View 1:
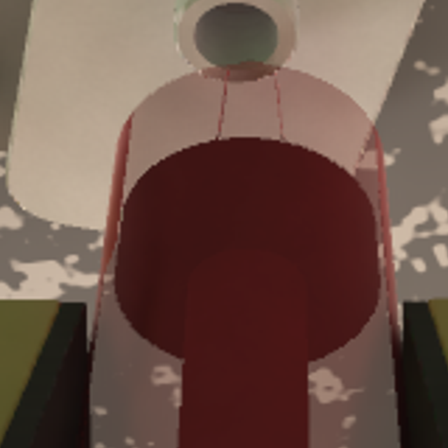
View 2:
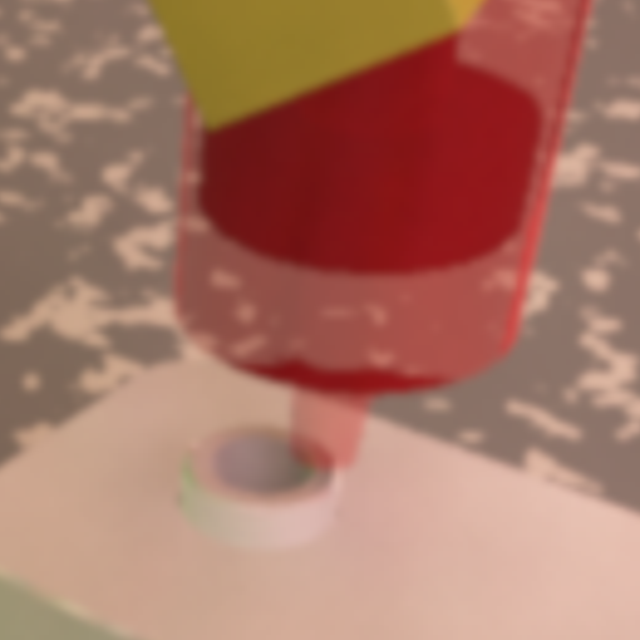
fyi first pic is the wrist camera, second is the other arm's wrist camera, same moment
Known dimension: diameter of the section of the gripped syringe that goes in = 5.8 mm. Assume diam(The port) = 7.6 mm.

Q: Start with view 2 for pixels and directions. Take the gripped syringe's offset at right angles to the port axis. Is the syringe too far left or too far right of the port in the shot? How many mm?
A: Right, 4.2 mm
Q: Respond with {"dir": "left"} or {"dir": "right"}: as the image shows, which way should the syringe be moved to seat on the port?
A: {"dir": "left"}
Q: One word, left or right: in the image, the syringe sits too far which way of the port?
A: right
